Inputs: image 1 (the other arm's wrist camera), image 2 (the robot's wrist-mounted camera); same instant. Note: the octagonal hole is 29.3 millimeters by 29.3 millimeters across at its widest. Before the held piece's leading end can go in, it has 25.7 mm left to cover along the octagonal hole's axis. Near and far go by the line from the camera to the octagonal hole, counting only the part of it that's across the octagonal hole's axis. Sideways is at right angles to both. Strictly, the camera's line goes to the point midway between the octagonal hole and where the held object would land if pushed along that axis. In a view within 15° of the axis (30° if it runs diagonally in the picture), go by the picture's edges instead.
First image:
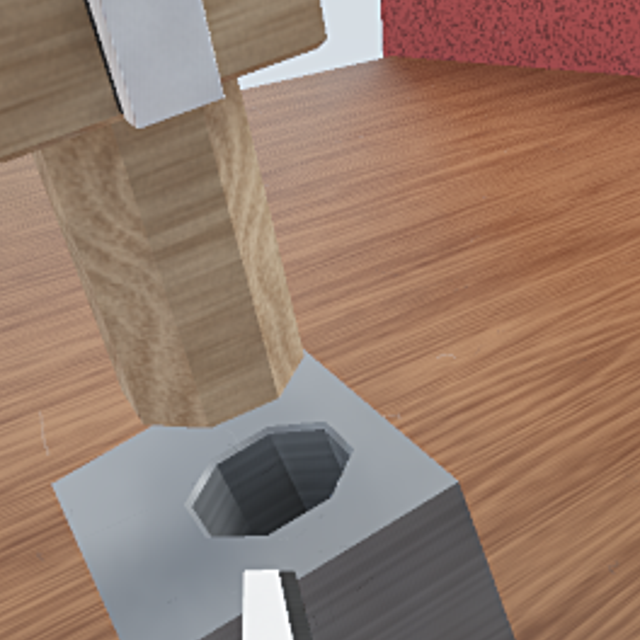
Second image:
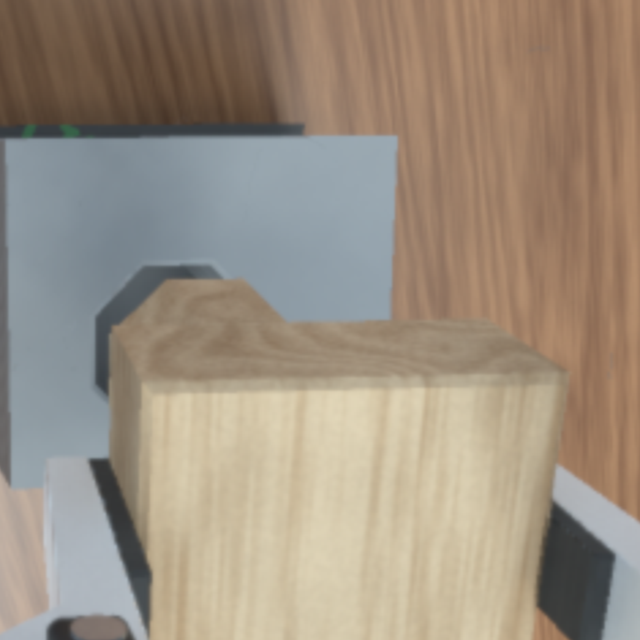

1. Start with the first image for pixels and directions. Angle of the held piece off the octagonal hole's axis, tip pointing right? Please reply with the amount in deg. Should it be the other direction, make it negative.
-8

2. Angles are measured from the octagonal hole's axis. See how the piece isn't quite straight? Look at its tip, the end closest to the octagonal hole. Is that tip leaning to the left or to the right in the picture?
Left

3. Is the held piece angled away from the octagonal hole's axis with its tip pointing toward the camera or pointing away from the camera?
away

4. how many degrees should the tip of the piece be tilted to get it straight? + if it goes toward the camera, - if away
+4°

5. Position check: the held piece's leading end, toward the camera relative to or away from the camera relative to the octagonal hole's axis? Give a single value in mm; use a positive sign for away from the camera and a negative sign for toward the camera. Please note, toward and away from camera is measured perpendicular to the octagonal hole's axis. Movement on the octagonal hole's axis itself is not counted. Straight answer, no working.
-3.7

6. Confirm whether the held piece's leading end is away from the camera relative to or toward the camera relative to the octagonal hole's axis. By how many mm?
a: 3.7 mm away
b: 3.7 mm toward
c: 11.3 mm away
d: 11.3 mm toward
b
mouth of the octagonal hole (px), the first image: [267, 477]
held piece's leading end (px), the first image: [212, 374]
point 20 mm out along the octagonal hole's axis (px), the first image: [224, 391]
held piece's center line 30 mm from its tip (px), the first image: [160, 206]
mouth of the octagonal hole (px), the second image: [177, 348]
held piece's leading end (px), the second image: [201, 368]
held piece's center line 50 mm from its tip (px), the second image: [286, 494]
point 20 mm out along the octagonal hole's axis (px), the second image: [212, 367]
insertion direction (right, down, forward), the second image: [-0.19, -0.18, 0.96]
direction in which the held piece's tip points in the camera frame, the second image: [-0.10, -0.32, 0.94]
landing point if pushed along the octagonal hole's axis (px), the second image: [157, 343]
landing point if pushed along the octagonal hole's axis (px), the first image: [270, 488]

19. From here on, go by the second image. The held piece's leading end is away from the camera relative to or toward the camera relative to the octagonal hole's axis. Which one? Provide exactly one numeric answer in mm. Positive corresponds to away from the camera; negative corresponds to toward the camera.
-3.6

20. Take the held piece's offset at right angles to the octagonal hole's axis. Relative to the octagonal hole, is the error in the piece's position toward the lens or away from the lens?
Toward the lens
